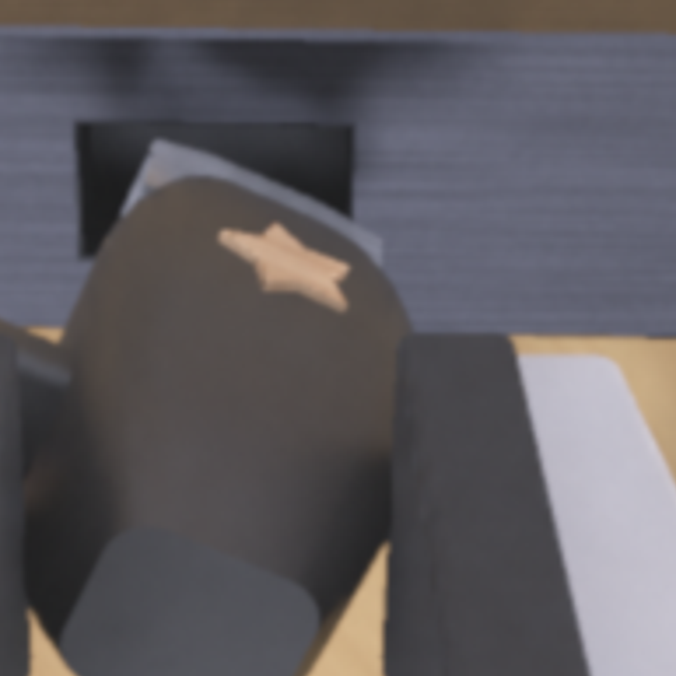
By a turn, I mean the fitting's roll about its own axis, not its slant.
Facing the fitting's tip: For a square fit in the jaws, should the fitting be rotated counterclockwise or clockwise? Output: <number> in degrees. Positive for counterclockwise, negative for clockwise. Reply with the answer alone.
-24
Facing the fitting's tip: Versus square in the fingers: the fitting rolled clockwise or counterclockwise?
Counterclockwise
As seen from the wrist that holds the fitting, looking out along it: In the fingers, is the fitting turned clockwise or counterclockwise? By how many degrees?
24° clockwise
